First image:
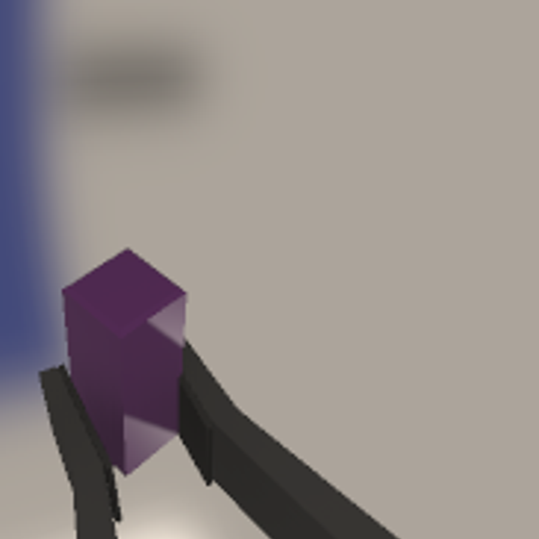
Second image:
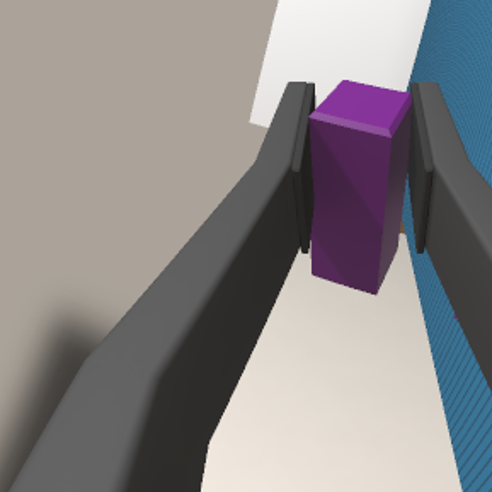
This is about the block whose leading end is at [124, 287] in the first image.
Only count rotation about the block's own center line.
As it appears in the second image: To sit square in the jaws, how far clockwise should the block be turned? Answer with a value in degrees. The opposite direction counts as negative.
-20.5

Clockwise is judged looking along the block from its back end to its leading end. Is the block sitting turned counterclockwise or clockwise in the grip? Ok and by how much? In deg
Clockwise, 20.5°

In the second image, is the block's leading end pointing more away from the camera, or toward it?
Away

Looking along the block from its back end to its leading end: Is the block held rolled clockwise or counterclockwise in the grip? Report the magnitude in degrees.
Clockwise, 20.5°
